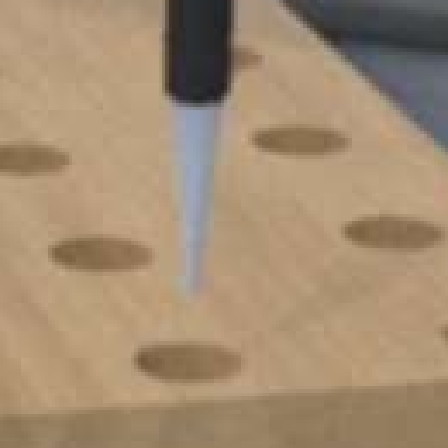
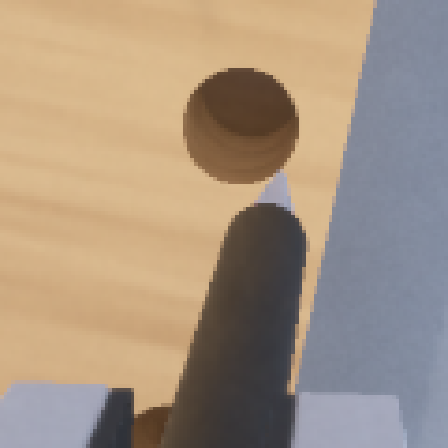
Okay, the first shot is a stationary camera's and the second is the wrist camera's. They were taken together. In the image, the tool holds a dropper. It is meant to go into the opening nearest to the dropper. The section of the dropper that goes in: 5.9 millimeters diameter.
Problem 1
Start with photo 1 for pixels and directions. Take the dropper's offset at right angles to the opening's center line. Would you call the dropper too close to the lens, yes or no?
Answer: Yes
